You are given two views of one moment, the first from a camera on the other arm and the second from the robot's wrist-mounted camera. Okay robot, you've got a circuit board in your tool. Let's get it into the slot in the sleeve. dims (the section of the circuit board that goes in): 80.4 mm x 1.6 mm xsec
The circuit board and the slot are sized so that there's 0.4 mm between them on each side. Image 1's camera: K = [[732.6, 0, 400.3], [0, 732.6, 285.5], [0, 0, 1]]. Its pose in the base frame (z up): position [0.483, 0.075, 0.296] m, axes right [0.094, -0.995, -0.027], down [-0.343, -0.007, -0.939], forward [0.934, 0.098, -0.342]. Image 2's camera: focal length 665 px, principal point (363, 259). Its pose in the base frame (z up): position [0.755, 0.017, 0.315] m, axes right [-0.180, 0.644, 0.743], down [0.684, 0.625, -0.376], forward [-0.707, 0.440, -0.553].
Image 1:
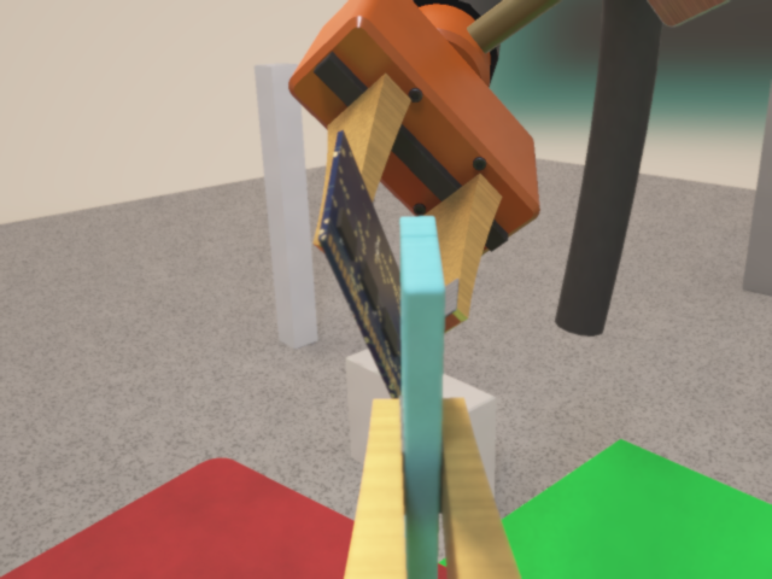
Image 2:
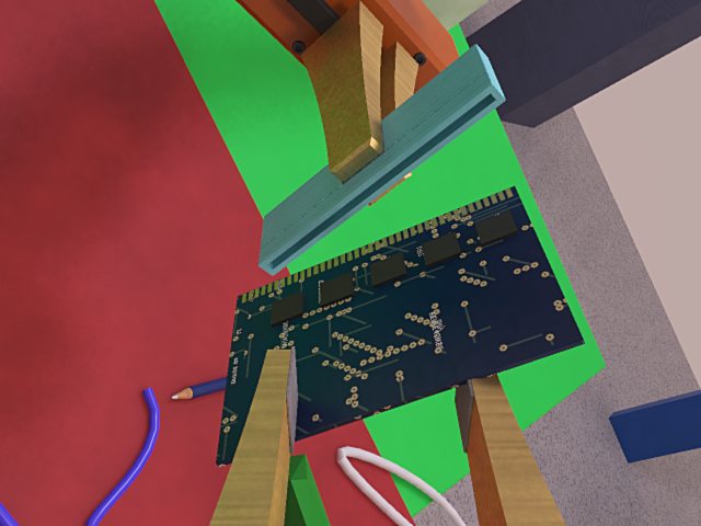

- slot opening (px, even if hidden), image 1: (416, 405)
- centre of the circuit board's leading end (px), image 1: (389, 386)
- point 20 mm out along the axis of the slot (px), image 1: (413, 347)
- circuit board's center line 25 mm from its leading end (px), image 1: (390, 319)
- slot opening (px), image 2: (370, 190)
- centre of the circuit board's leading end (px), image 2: (370, 245)
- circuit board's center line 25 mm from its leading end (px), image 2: (377, 309)
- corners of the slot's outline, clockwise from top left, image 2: (268, 263), (487, 95), (492, 102), (274, 268)
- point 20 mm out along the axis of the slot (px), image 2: (375, 236)
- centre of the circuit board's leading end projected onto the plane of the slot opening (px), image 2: (368, 214)
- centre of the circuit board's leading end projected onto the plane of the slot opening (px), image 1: (390, 428)

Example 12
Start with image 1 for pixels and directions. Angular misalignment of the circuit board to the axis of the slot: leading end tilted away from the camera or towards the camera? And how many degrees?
3° away

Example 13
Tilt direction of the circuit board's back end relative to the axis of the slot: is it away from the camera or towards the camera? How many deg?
3° towards

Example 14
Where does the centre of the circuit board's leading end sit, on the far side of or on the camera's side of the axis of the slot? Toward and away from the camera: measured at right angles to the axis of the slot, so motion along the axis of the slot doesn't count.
far side

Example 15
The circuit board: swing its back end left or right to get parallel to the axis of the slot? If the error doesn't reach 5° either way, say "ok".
ok

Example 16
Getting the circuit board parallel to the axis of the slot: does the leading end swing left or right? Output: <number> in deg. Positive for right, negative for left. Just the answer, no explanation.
1

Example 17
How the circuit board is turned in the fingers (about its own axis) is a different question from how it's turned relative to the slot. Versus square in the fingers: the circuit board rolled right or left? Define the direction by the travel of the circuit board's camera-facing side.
right

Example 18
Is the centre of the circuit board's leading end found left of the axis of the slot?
yes

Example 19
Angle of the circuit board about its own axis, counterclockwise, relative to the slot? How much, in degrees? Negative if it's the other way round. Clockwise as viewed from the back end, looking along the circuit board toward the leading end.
-18

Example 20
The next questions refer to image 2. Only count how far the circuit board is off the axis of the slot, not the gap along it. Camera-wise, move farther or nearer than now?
Nearer
